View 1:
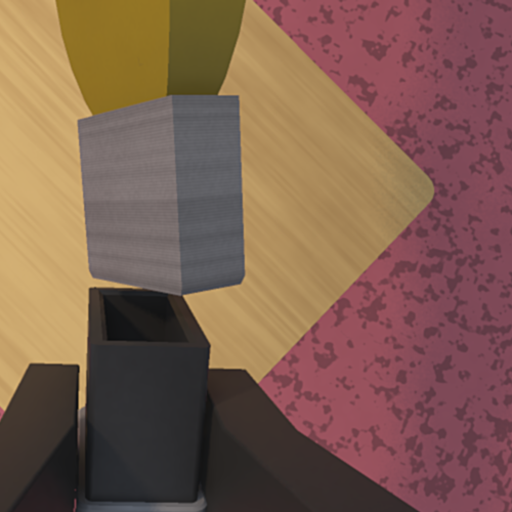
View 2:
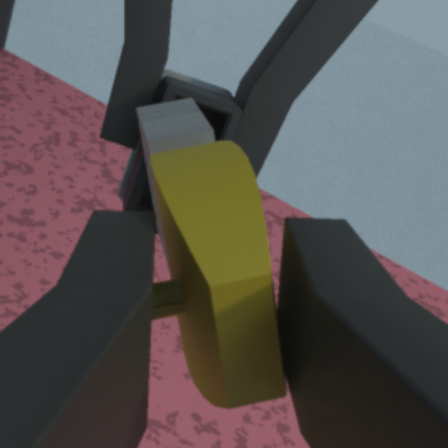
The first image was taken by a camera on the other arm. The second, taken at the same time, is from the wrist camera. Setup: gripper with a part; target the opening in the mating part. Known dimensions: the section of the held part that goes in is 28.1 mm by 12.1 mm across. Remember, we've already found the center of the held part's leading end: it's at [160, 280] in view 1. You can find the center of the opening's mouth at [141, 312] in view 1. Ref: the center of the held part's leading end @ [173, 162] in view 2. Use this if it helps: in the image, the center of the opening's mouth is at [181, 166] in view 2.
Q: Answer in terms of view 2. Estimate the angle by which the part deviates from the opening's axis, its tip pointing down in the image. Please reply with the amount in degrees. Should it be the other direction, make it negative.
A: -7

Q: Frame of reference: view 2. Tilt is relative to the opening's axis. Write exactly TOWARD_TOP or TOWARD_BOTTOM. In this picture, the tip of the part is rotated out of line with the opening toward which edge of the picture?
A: TOWARD_TOP

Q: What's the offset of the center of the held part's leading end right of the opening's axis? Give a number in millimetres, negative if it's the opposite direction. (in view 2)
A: -2.3

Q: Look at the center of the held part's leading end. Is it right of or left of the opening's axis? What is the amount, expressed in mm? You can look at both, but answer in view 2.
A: left, 2.3 mm

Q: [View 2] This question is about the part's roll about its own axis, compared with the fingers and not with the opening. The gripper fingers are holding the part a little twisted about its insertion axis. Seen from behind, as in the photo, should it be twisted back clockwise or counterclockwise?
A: Clockwise

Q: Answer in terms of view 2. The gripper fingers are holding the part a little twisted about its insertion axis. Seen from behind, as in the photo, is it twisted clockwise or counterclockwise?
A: Counterclockwise

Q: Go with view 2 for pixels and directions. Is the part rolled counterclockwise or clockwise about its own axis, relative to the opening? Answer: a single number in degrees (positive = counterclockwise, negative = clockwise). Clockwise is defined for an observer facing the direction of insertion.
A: 29

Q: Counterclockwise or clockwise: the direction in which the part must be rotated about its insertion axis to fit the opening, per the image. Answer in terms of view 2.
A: clockwise

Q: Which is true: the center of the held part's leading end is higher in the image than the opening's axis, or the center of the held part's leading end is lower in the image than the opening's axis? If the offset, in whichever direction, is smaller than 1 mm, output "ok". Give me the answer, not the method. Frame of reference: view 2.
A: higher

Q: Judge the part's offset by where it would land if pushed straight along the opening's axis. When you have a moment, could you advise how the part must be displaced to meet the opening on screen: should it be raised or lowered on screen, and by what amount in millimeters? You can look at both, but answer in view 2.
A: Lowered, 2.1 mm
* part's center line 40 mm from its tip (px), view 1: [146, 30]
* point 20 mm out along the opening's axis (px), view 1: [147, 196]
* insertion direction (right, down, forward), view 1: [-0.04, 0.96, 0.26]
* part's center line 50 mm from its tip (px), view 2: [212, 255]
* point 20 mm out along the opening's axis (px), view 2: [188, 184]
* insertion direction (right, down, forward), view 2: [-0.06, -0.14, 0.99]
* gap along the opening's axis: 6.1 mm
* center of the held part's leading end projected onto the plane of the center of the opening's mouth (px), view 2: [171, 157]
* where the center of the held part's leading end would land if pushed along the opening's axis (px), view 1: [158, 315]
